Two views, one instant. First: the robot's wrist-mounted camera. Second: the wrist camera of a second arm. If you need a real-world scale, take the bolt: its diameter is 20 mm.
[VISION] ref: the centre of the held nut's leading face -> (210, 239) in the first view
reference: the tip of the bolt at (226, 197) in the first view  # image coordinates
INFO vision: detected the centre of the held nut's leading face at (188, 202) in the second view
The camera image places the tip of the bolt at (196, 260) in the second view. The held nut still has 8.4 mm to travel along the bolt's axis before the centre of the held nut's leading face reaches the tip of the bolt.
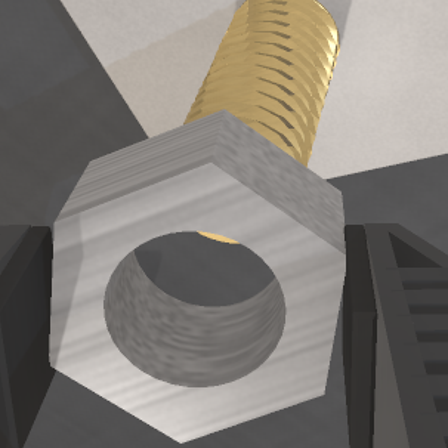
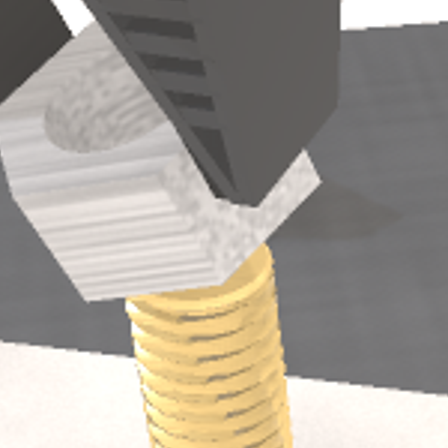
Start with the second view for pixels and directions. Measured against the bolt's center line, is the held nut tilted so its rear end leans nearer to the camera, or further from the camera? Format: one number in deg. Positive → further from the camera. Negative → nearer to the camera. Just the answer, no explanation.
-5

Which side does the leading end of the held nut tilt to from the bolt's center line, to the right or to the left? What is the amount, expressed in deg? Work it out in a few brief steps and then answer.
Leading end at (188, 202)
10 mm back along its center line: (150, 139)
If it were straight, that would be at (177, 129)
The difference has a component of 28.1 px to the left
At about 8.44 px/mm, that's 28.1 / 8.44 = 3.3 mm
Its rear end leans asin(3.3 / 10) = 19° that way, so its leading end points to the right
So: right, 19 deg

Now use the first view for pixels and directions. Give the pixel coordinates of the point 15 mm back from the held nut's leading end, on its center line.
(197, 302)

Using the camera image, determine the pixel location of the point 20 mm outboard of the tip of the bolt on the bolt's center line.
(184, 308)

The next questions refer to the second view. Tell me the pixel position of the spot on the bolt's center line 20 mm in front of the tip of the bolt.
(175, 116)

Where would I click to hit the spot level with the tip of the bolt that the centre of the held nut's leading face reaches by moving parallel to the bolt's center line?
(196, 260)

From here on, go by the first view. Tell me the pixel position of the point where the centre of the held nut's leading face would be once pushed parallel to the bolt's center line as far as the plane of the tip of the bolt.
(226, 197)
